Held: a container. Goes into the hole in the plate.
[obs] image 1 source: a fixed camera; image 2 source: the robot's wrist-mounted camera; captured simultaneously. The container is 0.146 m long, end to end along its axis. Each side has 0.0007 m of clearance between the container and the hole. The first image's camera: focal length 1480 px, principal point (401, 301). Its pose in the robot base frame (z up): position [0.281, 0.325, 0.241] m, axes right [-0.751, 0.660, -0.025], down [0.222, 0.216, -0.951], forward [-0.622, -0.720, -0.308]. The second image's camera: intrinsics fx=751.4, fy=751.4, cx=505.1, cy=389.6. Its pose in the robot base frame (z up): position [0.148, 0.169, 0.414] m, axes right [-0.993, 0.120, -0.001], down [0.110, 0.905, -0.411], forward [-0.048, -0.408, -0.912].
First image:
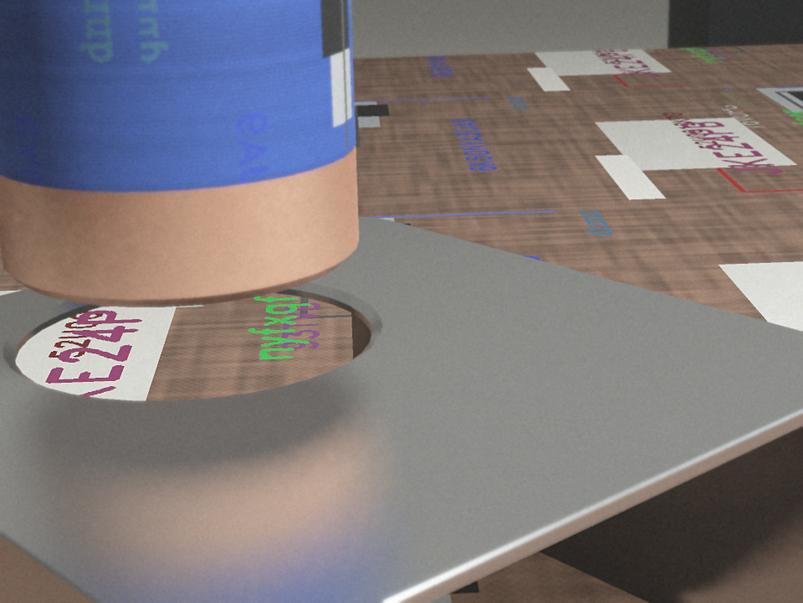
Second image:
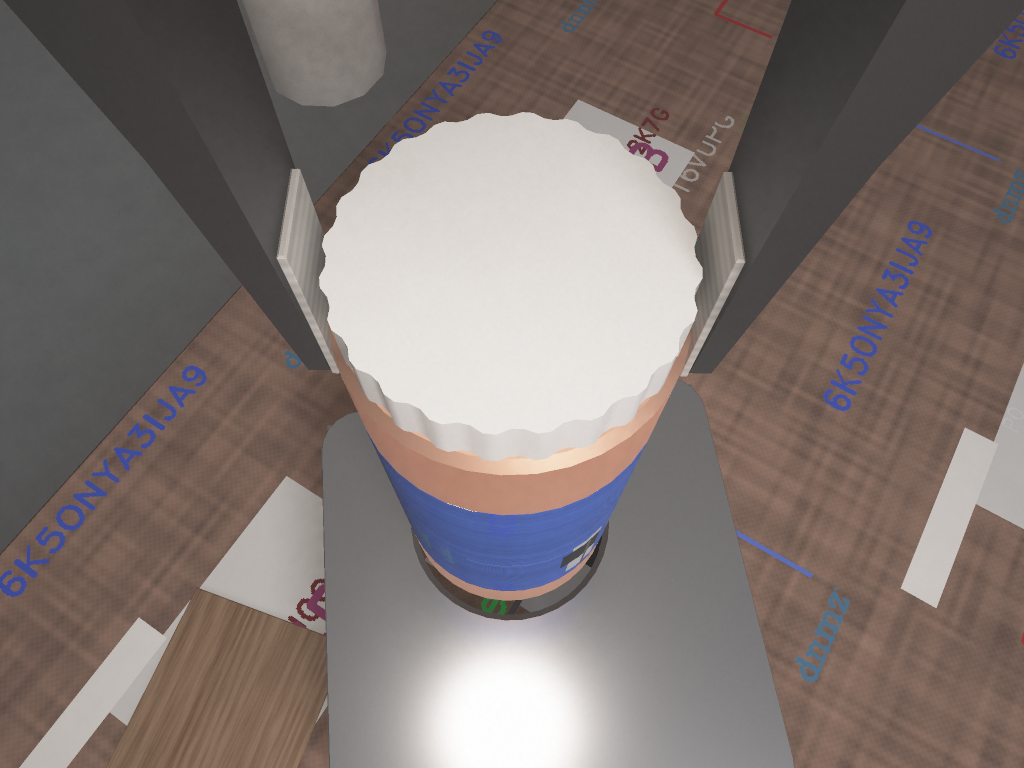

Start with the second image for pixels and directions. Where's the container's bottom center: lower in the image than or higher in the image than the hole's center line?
Higher
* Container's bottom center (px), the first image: (183, 255)
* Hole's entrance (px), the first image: (195, 331)
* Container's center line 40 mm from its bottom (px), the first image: (167, 38)
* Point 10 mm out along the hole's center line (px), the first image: (191, 280)
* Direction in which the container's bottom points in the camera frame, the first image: [0.03, 0.95, 0.31]
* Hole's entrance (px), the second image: (510, 517)
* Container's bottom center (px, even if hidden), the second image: (508, 503)
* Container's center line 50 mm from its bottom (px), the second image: (508, 453)
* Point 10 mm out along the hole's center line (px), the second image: (510, 510)
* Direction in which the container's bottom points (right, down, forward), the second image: [0.00, 0.41, 0.91]
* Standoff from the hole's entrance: 15 mm
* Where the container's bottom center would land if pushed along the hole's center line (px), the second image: (508, 514)
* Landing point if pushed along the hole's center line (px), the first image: (189, 329)
